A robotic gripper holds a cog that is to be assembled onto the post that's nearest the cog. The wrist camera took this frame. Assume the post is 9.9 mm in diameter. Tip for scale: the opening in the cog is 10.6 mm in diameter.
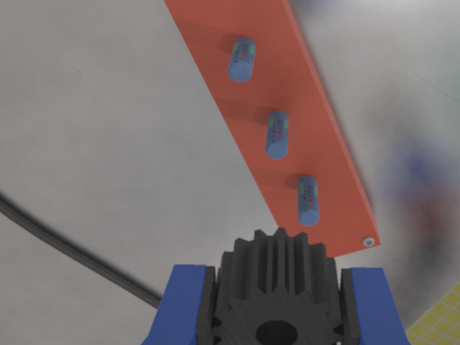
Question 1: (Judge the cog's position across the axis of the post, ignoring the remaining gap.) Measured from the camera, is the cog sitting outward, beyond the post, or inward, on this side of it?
Inward
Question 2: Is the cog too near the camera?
Yes
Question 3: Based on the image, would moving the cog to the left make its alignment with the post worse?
No
